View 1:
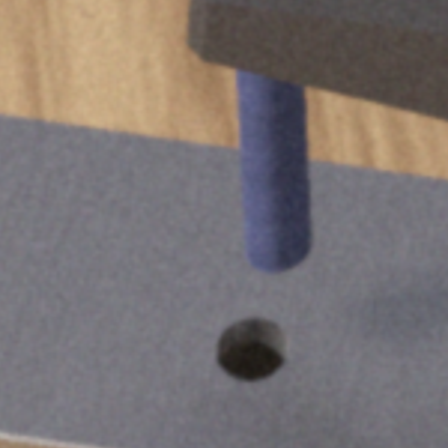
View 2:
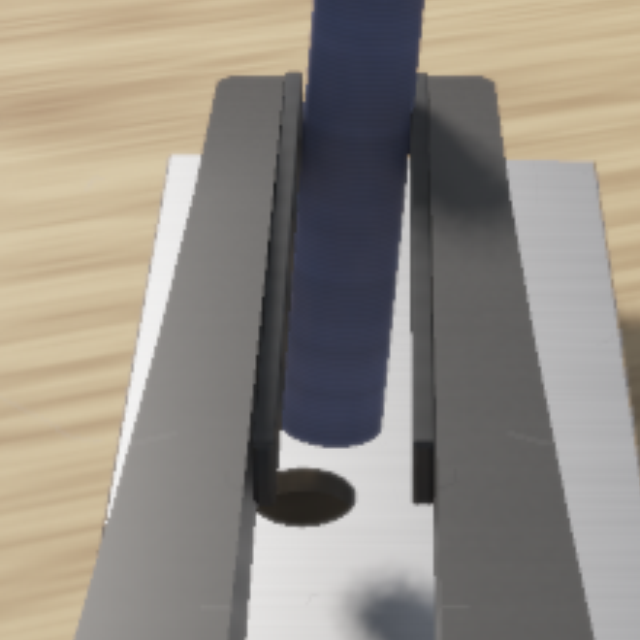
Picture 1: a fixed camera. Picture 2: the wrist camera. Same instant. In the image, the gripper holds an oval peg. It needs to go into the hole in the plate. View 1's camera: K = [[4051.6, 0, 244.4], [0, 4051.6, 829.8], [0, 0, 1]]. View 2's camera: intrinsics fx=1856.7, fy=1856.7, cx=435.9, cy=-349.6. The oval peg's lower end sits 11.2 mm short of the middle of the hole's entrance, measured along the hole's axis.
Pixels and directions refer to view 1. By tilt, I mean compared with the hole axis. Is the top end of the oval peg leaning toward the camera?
No
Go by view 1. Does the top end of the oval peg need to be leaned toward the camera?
Yes
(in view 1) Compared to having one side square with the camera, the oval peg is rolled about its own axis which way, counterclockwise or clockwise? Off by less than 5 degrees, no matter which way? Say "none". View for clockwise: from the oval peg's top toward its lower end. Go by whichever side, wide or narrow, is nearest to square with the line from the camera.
clockwise
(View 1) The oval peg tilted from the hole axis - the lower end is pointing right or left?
right
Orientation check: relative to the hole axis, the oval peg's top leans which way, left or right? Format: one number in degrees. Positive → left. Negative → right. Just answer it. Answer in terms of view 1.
6
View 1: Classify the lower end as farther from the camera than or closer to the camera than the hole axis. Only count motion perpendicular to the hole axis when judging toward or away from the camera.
farther
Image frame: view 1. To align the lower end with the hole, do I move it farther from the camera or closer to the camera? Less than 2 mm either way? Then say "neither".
closer
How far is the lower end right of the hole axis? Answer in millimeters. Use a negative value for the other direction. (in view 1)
2
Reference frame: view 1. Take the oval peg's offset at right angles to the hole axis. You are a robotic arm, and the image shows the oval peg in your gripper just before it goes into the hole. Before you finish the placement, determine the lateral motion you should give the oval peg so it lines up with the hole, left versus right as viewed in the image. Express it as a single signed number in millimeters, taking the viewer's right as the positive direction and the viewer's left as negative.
-2 mm
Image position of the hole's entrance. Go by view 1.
(252, 349)
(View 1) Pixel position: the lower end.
(278, 246)
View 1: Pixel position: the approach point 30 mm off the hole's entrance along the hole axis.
(270, 102)
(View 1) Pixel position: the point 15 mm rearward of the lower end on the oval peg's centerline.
(272, 114)
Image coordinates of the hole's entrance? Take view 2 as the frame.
(303, 496)
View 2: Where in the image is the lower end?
(330, 423)
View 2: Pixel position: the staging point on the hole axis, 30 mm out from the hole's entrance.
(304, 258)
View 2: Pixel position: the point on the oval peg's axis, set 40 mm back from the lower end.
(364, 54)
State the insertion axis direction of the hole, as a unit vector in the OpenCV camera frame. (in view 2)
[-0.03, 0.92, 0.39]
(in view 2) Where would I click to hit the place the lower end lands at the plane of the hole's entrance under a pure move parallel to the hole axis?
(329, 509)
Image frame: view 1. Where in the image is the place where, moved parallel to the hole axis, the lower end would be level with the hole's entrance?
(271, 335)
